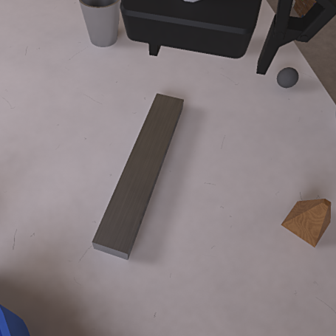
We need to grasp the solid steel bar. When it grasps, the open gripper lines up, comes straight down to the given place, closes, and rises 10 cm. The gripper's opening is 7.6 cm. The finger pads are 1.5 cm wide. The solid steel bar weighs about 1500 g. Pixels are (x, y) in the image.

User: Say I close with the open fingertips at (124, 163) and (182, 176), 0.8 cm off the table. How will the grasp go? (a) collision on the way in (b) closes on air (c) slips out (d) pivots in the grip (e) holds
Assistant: e
